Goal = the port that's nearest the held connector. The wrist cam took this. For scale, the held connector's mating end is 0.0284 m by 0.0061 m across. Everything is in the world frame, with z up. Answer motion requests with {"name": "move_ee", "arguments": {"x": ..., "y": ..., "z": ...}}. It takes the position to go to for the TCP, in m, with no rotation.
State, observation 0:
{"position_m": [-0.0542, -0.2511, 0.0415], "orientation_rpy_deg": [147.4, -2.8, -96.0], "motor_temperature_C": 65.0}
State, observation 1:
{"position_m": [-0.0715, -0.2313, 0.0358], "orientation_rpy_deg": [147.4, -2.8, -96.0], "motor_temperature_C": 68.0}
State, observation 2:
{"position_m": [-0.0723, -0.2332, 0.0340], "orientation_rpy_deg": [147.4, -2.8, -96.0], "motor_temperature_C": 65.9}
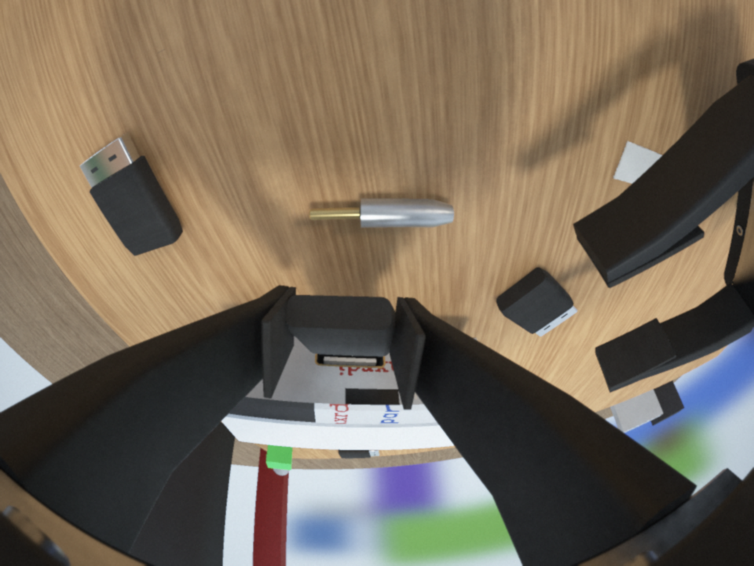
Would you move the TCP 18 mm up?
{"name": "move_ee", "arguments": {"x": -0.0723, "y": -0.2332, "z": 0.0520}}
